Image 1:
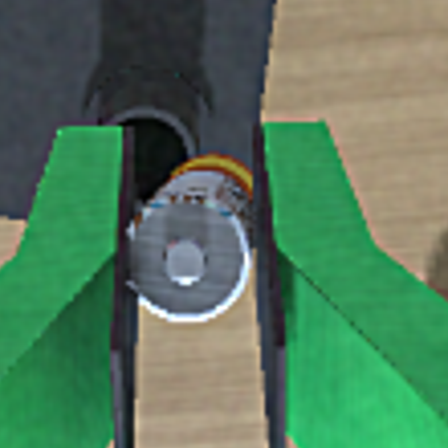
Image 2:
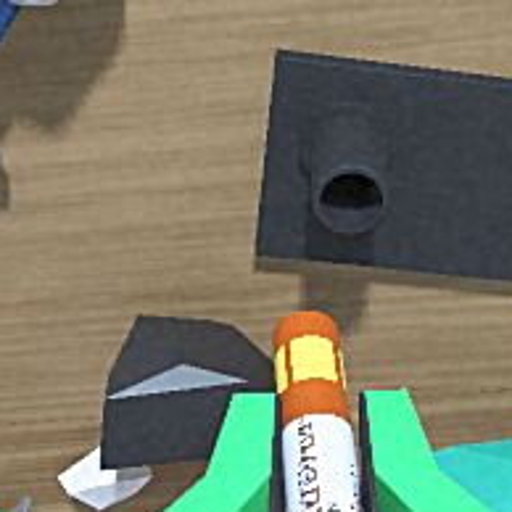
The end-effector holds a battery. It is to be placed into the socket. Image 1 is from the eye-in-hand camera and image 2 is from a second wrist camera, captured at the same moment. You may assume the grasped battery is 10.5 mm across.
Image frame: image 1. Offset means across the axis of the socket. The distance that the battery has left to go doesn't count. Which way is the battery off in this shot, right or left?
It's off to the right.
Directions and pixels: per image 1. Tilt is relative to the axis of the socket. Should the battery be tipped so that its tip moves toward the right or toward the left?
Its tip should move toward the left.
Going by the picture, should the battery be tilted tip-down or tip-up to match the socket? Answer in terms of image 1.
tip-up
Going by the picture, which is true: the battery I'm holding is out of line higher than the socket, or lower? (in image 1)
higher
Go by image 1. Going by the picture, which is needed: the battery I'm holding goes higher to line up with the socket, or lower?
lower
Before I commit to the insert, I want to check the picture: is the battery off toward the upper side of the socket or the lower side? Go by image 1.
It's off toward the upper side in the picture.
